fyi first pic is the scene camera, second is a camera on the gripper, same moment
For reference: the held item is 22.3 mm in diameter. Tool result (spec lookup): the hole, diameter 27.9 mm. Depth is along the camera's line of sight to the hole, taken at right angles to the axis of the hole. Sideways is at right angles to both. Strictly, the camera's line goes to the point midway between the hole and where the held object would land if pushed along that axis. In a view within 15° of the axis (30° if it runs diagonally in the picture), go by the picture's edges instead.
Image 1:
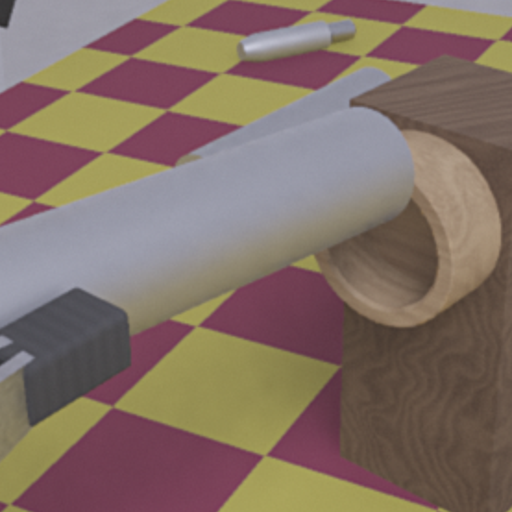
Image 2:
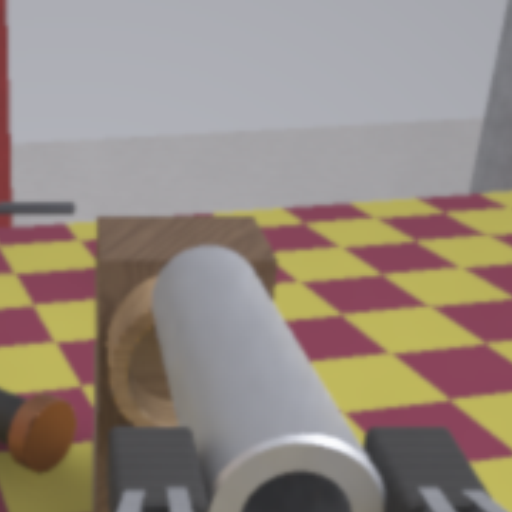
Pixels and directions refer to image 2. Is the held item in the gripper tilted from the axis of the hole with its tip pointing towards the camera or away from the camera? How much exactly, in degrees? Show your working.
Tip at (205, 299)
50 mm back along its center line: (240, 386)
If it were straight, that would be at (241, 410)
The difference has a component of 23.0 px towards the camera
At about 5.45 px/mm, that's 23.0 / 5.45 = 4.2 mm
Its tail end leans asin(4.2 / 50) = 5° that way, so its tip points away from the camera
=> 5° away
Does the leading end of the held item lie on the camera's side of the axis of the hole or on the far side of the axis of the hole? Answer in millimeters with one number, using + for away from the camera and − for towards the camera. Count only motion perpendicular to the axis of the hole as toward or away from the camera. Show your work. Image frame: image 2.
Image 2: tip at (205, 299), hole at (191, 373)
Image 1: tip at (365, 165), hole at (376, 243)
Let g be the gap along the axis, d the offset away from image 2's camera, and s the offset to the right in image 2
s ≈ 7.1 mm
In image 2 it looks -13.8 mm out along the axis: 0.44 g + 0.9 d - 0.03 s = -13.8
In image 1 it looks -5.8 mm out along the axis: 0.7 g + 0.3 d - 0.65 s = -5.8
Solving: g = 6.0 mm, d = -18.1 mm
=> -18.1
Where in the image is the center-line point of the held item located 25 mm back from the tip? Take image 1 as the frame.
(278, 199)
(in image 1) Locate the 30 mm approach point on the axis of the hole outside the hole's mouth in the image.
(276, 302)
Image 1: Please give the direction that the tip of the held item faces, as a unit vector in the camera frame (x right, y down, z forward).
[0.69, -0.24, 0.69]
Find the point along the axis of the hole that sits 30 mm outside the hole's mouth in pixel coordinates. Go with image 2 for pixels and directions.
(207, 438)
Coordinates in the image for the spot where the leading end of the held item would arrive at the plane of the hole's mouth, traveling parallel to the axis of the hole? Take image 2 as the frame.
(202, 289)
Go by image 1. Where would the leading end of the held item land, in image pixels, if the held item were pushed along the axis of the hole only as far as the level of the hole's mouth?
(384, 155)
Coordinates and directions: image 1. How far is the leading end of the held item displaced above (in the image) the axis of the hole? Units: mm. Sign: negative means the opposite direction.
13.9
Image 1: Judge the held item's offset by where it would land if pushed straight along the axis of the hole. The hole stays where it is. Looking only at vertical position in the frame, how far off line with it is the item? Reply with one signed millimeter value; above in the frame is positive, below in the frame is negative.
+13.9 mm
